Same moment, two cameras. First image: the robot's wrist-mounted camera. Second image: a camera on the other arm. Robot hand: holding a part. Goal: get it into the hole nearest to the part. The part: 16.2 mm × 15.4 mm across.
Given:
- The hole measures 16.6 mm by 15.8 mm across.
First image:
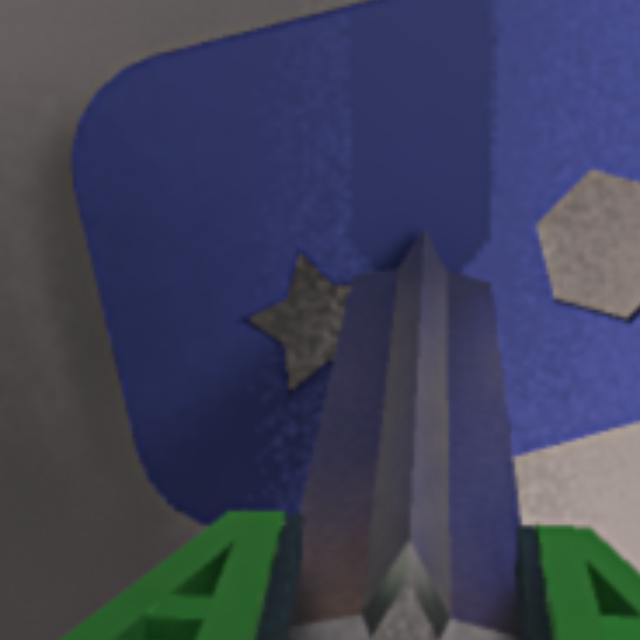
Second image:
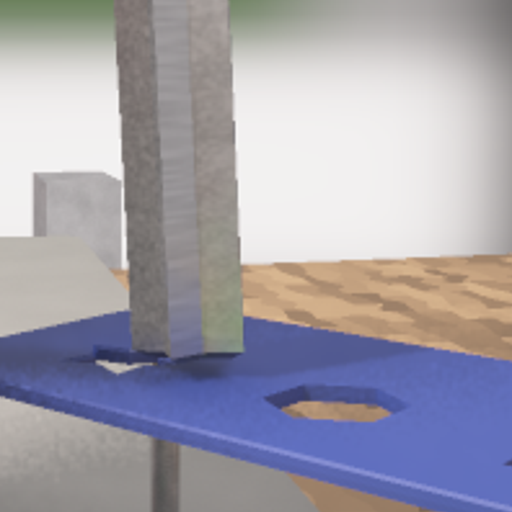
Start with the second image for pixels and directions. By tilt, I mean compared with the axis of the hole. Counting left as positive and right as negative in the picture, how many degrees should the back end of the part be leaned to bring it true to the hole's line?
-3°
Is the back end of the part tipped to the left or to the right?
left
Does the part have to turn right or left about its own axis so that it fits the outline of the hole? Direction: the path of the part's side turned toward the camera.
right
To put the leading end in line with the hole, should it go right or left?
left
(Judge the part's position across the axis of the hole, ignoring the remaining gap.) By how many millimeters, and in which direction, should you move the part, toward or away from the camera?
7.9 mm away from the camera
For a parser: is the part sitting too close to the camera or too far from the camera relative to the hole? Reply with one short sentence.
It is too close to the camera.
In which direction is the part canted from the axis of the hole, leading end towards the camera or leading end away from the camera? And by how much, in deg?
towards, 3°
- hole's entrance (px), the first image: x=317, y=326
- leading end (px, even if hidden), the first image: x=421, y=299
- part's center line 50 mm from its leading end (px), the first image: x=413, y=464
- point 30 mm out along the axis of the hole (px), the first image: x=313, y=410
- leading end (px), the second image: x=194, y=354
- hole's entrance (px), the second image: x=125, y=357
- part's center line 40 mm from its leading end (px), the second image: x=180, y=63
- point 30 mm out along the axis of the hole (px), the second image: x=124, y=150
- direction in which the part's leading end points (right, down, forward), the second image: [0.05, 0.99, 0.09]
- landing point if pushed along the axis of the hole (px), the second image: x=194, y=371
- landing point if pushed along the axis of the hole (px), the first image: x=419, y=294
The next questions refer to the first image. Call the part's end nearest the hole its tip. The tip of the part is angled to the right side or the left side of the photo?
It is angled to the right side.
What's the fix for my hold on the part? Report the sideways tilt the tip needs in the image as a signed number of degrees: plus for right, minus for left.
-4°
